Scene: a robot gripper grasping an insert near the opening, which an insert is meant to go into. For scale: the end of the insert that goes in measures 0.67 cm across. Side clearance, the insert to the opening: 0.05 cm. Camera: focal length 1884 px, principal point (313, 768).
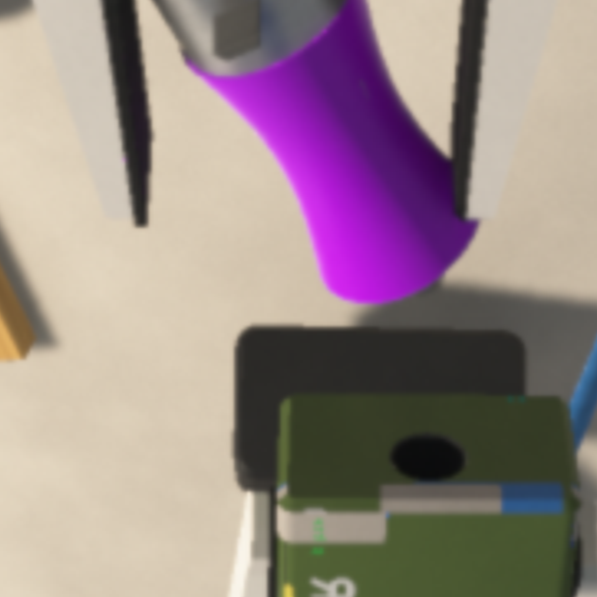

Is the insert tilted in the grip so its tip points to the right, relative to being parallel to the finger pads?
yes
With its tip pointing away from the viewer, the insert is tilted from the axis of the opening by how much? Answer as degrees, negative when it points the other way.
12.6
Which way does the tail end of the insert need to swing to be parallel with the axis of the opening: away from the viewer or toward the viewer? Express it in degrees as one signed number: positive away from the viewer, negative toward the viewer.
12.6
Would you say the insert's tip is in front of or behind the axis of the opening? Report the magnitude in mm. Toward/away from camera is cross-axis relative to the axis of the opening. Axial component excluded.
6 mm in front
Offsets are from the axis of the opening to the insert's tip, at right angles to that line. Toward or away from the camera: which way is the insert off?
Toward the camera
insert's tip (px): (424, 279)
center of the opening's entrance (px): (428, 456)
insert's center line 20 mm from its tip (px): (334, 120)
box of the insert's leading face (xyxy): [403, 261, 445, 296]
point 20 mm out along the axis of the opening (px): (436, 293)
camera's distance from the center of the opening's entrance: 20.1 cm
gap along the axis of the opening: 25 mm
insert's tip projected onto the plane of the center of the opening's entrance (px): (414, 491)
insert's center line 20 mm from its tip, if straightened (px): (433, 75)
